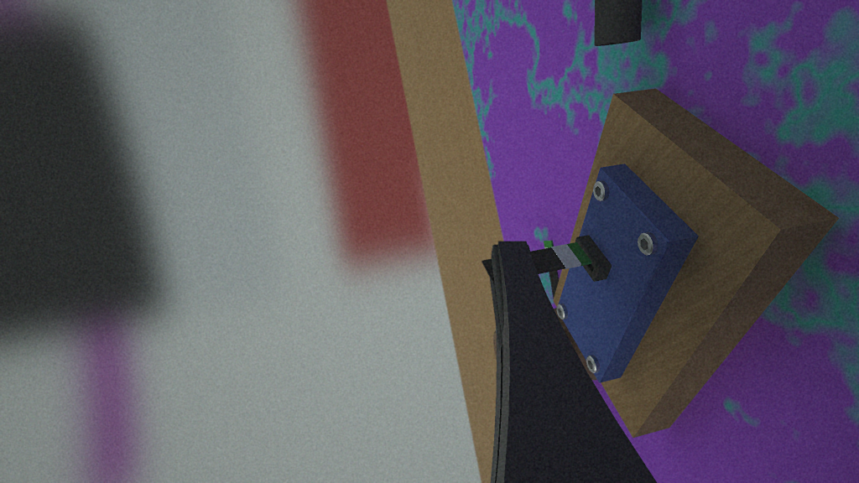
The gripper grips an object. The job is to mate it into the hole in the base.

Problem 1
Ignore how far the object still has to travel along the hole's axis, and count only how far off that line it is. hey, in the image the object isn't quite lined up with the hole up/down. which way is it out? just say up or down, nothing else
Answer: up

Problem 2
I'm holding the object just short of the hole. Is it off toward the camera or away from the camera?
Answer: It's off toward the camera.

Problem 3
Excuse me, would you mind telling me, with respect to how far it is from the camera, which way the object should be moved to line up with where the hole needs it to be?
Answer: Farther from the camera

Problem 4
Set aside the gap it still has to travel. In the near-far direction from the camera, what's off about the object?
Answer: It's too near the camera.

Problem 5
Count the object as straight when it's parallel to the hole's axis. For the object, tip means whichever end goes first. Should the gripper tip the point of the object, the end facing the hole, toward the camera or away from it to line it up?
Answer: Toward the camera

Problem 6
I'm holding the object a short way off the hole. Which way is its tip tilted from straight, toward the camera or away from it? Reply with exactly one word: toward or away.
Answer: away
